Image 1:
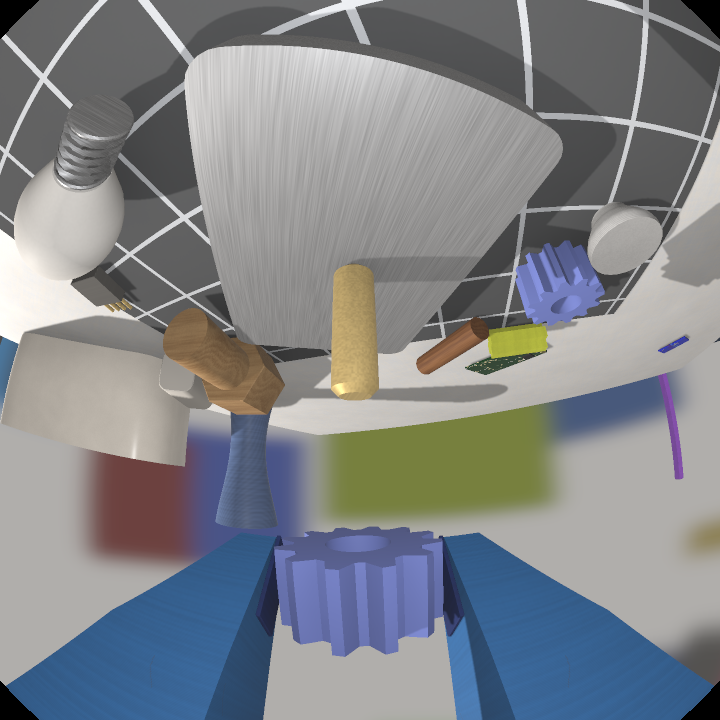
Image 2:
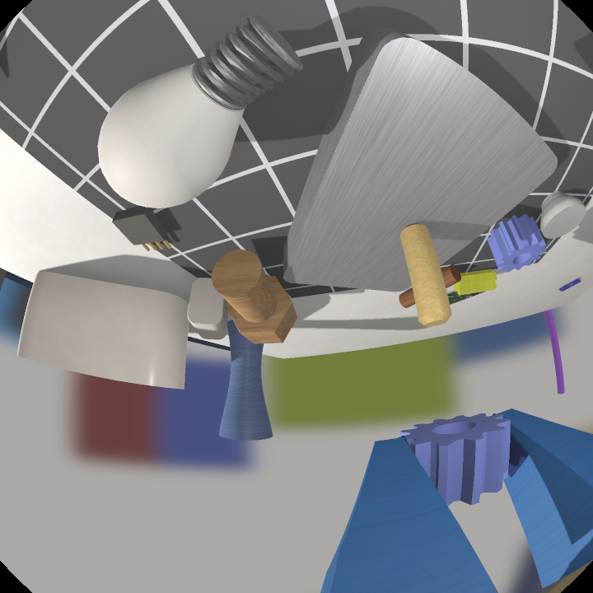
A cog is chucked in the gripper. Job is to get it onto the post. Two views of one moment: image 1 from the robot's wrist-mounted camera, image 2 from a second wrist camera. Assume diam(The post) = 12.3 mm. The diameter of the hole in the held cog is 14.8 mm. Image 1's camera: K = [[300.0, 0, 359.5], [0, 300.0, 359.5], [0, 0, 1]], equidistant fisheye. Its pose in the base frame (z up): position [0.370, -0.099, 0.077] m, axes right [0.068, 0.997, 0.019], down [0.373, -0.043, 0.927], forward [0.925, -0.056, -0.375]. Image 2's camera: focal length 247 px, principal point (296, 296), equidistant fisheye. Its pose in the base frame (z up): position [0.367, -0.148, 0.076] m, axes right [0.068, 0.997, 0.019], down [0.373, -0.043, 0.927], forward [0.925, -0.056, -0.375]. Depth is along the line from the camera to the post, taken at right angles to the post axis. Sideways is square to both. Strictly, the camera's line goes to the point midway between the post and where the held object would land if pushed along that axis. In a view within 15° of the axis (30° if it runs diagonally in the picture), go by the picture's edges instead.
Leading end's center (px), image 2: (453, 427)
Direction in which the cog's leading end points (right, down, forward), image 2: [-0.05, -0.94, 0.34]
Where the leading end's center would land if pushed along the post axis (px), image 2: (442, 319)
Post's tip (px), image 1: (355, 396)
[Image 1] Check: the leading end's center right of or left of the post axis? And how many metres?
0.000 m
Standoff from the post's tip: 0.036 m
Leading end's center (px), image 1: (358, 542)
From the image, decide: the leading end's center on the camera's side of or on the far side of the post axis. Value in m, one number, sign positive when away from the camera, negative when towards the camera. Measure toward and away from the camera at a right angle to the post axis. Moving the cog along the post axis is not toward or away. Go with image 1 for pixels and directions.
-0.004
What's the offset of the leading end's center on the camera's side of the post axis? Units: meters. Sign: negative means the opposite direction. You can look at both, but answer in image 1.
0.004
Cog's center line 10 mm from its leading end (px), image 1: (360, 581)
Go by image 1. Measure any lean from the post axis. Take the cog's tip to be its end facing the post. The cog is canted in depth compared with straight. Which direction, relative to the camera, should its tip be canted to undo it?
Away from the camera
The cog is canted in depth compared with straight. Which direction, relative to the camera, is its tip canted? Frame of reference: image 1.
Toward the camera
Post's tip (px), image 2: (436, 323)
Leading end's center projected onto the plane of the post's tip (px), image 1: (355, 392)
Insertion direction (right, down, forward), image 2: [-0.02, -0.93, 0.38]
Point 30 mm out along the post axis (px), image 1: (357, 517)
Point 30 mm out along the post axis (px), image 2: (446, 410)
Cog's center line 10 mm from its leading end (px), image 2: (453, 456)
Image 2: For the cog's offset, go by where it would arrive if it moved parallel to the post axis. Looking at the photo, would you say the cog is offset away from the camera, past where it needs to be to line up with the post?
No
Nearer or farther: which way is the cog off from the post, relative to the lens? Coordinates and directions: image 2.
Nearer
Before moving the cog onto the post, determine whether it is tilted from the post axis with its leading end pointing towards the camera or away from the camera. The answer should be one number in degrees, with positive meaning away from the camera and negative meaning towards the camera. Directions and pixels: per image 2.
-3
